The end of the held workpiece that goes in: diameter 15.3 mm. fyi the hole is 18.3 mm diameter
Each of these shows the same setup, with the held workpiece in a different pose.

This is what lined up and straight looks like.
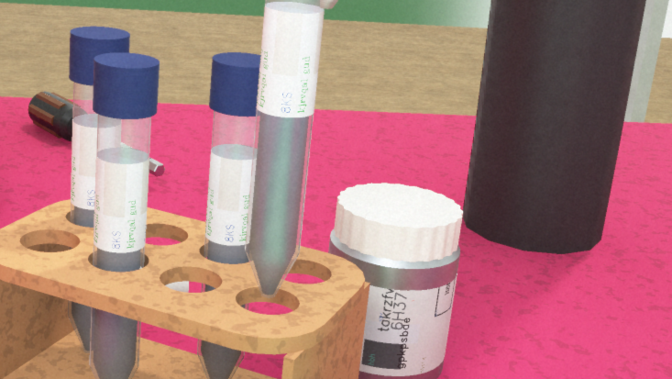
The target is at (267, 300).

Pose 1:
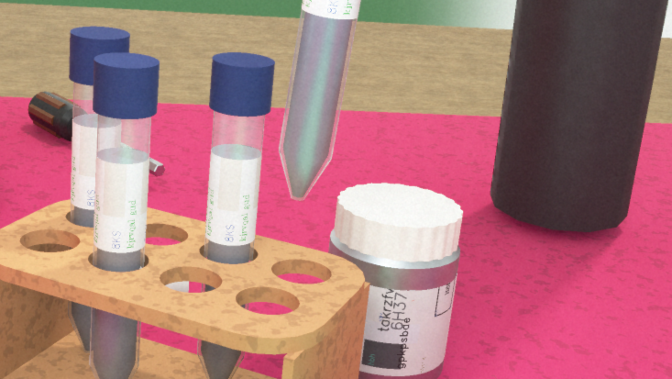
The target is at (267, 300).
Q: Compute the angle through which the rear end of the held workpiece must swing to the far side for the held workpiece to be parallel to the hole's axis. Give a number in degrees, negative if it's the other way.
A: 1

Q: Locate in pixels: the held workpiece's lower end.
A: (297, 198)

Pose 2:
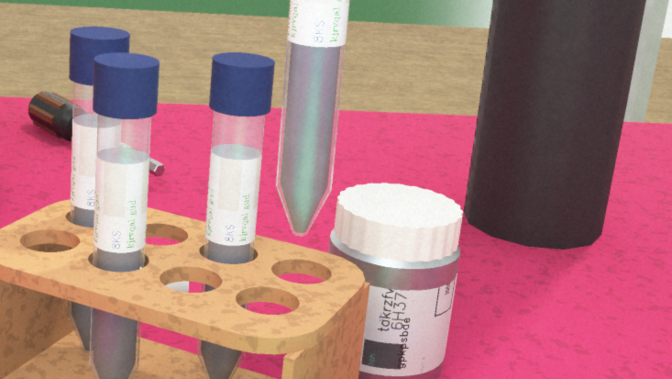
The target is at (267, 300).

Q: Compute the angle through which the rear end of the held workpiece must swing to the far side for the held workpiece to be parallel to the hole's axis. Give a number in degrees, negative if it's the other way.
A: -1

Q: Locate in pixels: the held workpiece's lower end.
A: (299, 233)

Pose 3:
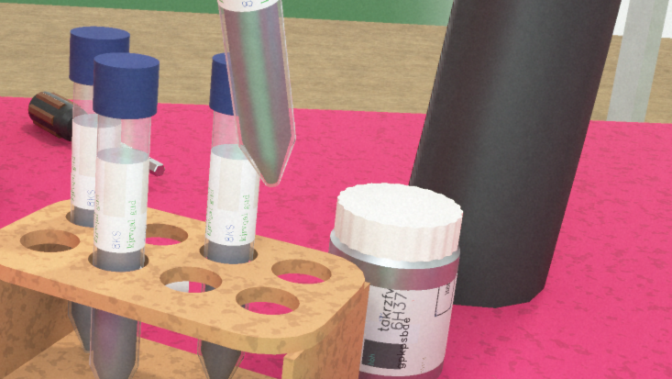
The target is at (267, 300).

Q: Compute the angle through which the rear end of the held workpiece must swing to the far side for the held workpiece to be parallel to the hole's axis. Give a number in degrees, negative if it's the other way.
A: 16

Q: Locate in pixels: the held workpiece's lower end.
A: (272, 183)

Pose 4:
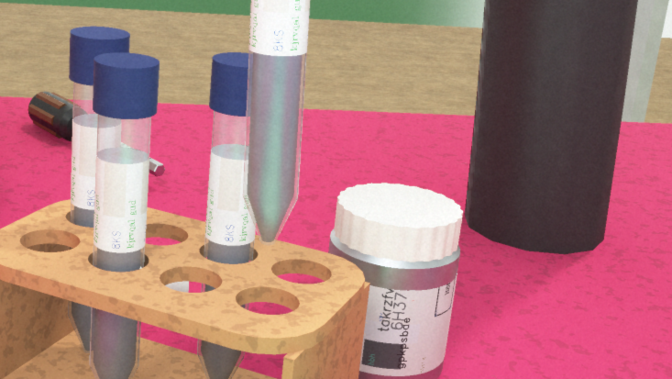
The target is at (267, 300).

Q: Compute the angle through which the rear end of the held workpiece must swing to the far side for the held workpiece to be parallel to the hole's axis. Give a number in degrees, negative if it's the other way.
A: -1

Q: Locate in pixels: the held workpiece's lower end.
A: (267, 242)

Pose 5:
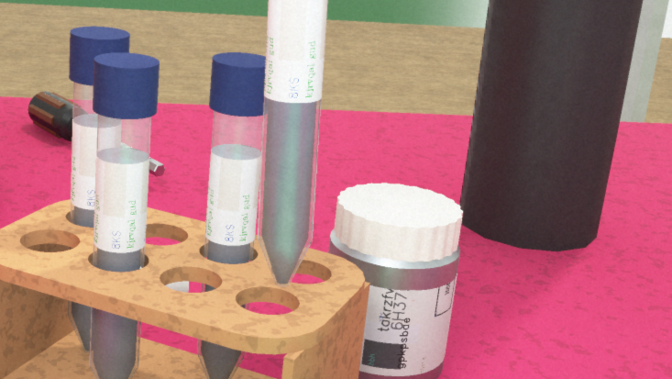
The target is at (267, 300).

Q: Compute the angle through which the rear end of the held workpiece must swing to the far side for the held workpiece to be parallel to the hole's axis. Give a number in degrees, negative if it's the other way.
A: -1

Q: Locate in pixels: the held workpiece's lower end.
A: (282, 284)

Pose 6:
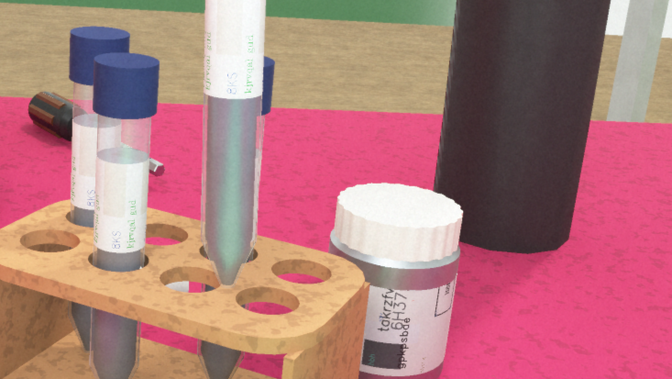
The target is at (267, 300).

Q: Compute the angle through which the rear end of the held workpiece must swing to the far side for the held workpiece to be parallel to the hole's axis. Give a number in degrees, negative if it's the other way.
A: -2

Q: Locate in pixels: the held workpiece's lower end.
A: (227, 285)
